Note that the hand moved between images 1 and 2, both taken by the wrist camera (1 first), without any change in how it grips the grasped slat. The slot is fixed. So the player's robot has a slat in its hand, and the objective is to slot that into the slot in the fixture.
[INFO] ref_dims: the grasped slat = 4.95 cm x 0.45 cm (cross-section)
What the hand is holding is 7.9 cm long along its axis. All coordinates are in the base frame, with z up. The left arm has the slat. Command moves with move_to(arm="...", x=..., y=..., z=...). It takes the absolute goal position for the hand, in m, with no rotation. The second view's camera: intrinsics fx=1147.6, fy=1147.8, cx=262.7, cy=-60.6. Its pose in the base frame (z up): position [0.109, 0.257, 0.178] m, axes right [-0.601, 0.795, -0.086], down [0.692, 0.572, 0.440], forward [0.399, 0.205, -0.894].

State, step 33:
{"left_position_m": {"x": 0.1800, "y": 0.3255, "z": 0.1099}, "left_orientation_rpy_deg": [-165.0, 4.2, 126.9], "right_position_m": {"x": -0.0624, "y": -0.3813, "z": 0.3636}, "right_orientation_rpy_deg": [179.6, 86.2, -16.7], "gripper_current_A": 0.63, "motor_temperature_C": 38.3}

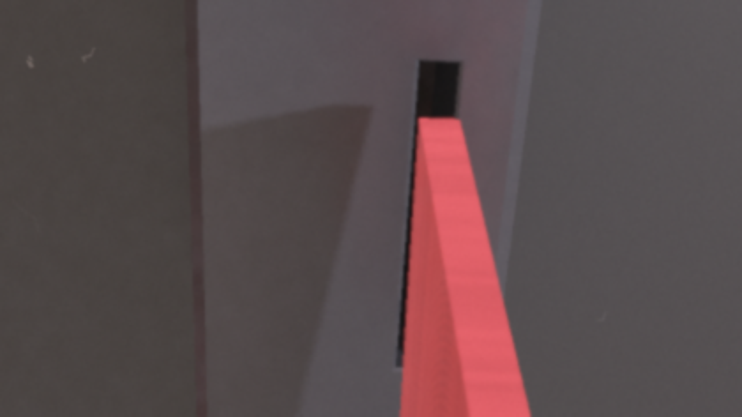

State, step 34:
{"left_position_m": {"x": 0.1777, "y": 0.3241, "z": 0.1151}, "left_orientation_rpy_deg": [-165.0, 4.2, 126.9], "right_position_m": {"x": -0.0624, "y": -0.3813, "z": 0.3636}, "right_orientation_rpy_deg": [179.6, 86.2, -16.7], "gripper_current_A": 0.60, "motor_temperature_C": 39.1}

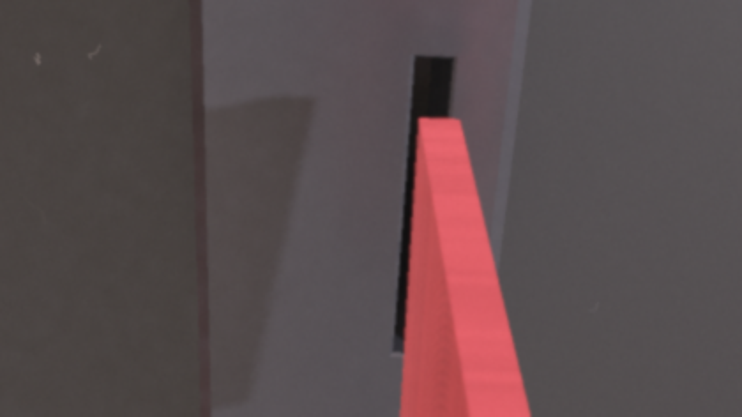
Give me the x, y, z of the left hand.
{"x": 0.1777, "y": 0.3241, "z": 0.1151}
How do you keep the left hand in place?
move_to(arm="left", x=0.1777, y=0.3241, z=0.1151)
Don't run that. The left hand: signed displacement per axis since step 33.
{"x": -0.0023, "y": -0.0014, "z": 0.0052}
